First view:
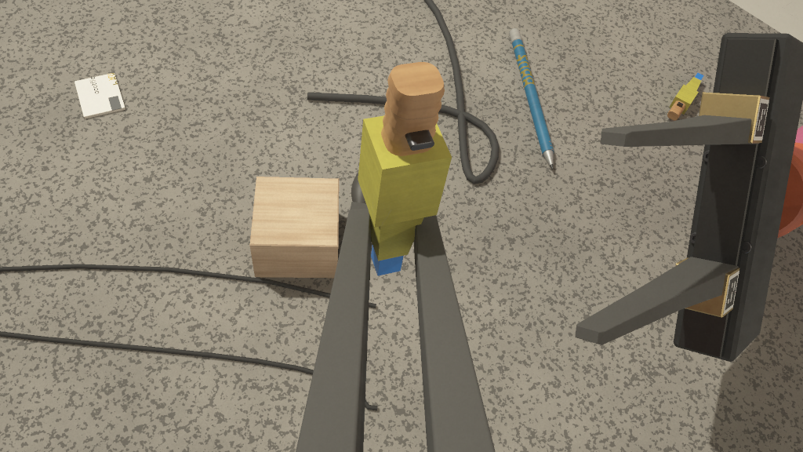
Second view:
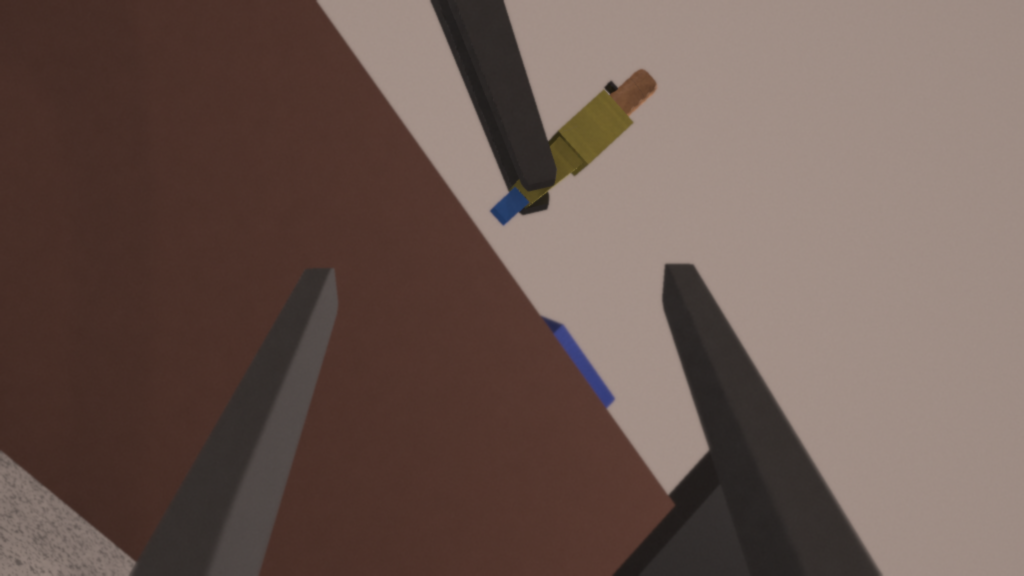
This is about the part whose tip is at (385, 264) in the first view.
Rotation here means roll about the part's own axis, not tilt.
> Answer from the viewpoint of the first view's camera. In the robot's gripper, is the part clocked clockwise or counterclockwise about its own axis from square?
counterclockwise

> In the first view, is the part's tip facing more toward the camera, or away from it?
away

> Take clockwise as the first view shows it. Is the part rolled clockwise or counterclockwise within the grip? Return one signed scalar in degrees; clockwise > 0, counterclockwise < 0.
-16.6

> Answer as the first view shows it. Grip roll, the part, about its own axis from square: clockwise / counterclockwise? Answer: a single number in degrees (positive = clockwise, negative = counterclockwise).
-16.6

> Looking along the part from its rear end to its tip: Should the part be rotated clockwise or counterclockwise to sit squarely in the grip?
clockwise
